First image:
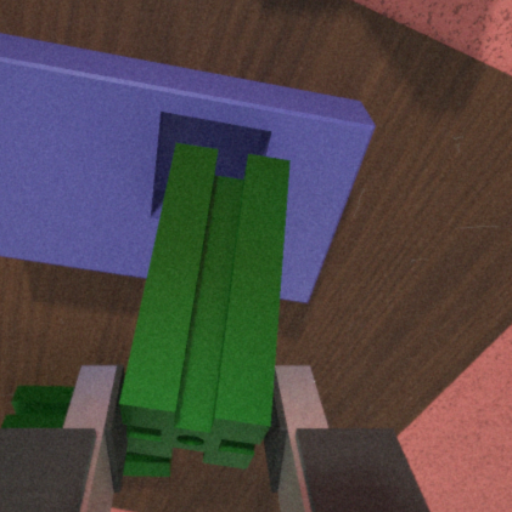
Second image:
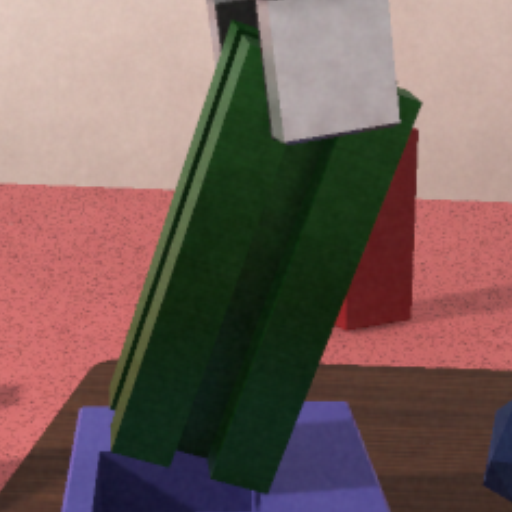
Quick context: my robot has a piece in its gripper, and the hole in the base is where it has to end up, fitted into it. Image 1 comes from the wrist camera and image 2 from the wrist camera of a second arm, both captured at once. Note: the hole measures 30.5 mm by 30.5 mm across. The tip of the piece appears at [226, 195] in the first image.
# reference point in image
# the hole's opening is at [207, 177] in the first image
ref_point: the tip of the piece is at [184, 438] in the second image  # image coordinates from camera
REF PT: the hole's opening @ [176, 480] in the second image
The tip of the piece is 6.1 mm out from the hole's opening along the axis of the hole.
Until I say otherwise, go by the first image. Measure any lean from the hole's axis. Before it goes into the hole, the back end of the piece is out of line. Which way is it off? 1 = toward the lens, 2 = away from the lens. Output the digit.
2

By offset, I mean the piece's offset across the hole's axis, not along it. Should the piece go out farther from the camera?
No

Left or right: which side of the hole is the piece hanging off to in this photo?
right

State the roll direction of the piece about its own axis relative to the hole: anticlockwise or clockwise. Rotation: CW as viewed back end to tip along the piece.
anticlockwise

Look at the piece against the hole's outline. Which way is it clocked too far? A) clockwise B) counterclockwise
B

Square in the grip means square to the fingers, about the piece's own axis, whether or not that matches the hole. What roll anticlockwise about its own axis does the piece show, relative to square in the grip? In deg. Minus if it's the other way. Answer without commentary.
-4

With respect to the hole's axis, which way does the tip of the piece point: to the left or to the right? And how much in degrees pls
6° right
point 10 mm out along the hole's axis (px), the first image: [206, 192]
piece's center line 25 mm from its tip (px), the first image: [216, 264]
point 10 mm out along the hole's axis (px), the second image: [175, 430]
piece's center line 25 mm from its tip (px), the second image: [227, 320]
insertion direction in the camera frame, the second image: [0.02, 0.94, 0.33]
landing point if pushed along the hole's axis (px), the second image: [185, 467]
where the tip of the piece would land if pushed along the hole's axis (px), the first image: [226, 186]

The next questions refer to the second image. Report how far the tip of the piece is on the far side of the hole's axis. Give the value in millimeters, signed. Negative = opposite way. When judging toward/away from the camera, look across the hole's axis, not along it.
6

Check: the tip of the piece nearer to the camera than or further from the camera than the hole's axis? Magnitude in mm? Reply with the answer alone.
6 mm further
